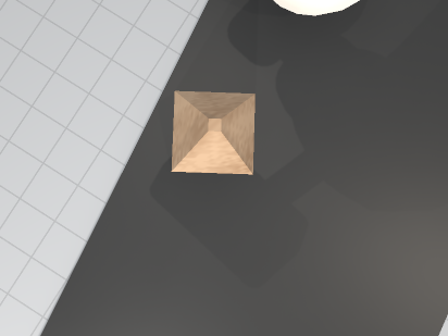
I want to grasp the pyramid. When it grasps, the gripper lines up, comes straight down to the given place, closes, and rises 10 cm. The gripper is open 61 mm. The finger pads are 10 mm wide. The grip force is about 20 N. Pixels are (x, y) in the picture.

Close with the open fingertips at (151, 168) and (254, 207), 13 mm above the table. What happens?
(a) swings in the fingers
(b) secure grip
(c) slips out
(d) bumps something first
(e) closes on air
e
